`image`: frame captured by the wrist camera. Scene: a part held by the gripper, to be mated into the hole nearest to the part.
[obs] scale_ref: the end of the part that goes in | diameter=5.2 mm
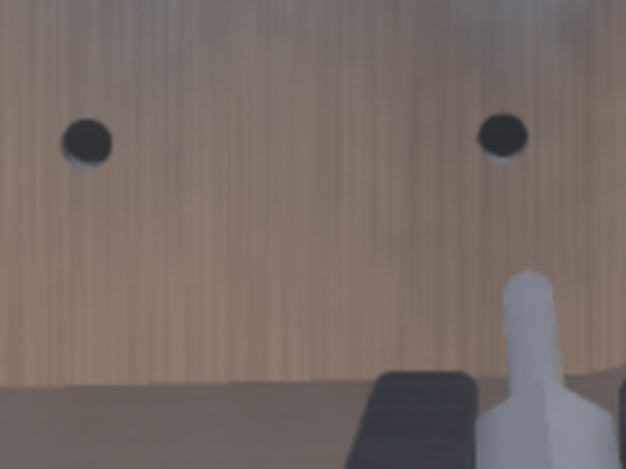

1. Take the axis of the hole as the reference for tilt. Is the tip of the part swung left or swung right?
It's swung left.

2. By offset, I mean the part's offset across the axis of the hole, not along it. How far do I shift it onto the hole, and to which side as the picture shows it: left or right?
2.6 mm to the left

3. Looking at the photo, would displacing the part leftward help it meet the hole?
Yes

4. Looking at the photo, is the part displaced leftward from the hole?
No

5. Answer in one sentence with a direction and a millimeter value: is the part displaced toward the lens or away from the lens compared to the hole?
It is displaced 1.2 mm away from the lens.
